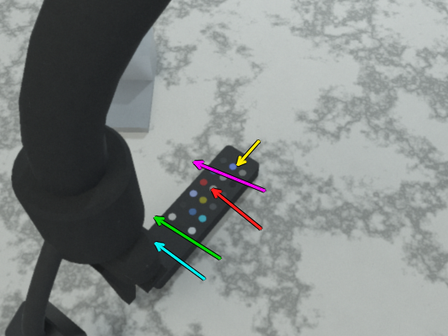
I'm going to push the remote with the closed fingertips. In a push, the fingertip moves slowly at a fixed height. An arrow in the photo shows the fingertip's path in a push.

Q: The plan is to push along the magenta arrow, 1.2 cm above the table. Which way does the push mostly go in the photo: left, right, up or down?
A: left

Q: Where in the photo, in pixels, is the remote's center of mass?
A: (195, 213)

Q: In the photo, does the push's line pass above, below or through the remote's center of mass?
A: Above it

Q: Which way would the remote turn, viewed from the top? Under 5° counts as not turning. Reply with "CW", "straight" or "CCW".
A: CCW
